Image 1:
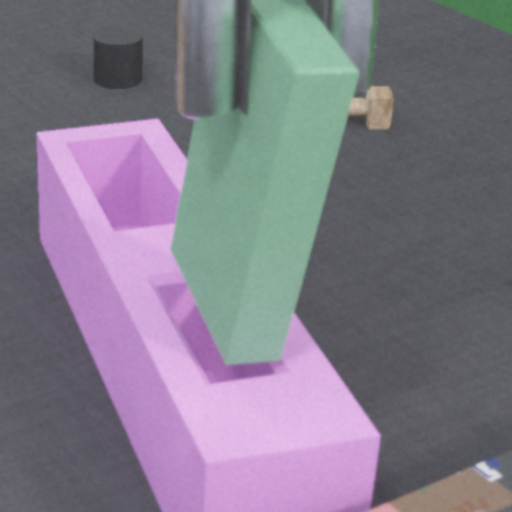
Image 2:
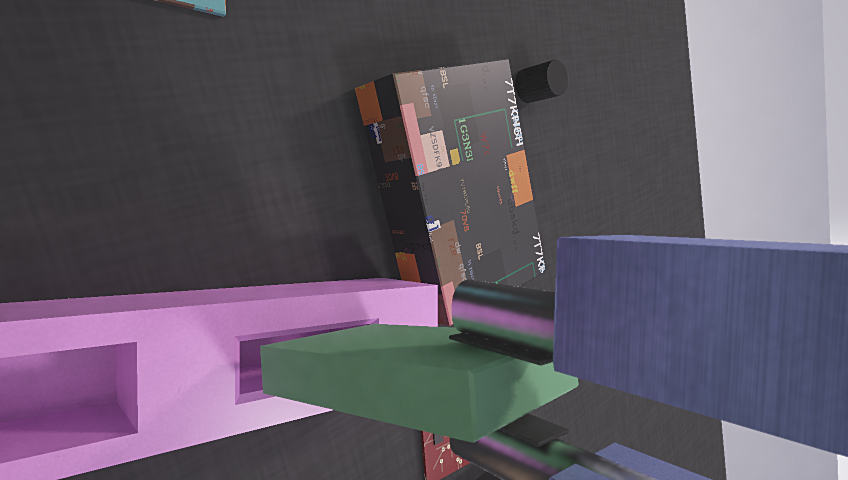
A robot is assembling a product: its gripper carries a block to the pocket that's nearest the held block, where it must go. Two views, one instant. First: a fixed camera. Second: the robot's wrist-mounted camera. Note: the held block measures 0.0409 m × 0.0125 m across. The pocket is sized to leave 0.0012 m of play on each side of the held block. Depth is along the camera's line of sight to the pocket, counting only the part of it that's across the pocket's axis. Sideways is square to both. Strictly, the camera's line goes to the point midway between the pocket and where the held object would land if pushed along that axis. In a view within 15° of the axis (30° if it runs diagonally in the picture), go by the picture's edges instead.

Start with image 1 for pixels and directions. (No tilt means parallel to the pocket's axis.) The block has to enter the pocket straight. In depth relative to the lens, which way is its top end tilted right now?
Toward the lens
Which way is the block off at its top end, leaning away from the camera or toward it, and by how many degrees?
Toward the camera, 6°
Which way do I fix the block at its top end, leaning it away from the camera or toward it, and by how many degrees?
Away from the camera, 6°
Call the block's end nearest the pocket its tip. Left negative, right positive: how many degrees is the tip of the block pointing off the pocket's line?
-8°
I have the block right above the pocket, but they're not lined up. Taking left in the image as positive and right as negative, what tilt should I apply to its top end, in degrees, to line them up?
8°
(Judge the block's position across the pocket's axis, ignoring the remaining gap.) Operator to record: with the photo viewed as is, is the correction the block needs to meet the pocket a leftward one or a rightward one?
Leftward
